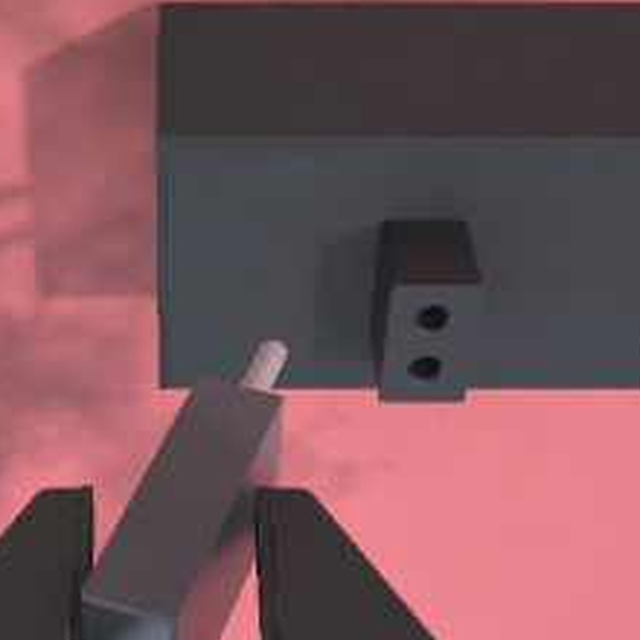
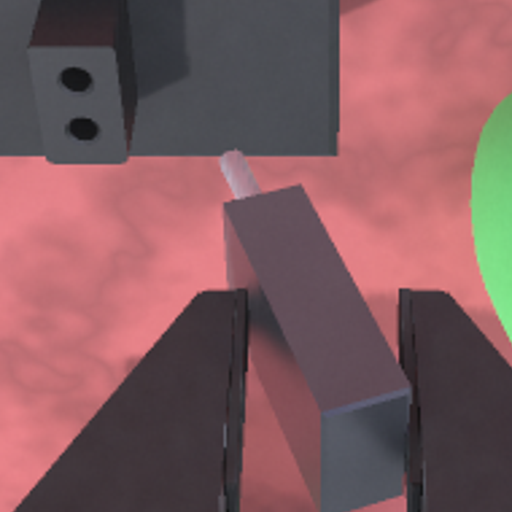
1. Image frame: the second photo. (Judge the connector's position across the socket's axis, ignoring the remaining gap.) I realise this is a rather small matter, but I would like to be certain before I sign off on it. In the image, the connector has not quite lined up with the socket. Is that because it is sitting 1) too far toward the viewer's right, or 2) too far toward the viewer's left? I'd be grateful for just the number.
1
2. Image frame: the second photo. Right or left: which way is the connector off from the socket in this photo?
It's off to the right.
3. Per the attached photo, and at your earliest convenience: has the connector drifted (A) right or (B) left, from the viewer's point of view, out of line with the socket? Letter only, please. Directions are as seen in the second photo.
A
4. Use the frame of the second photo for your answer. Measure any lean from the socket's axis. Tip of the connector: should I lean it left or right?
Right.
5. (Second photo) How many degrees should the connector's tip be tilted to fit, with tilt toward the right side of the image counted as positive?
20°
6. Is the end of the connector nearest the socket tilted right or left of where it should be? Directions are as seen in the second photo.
left
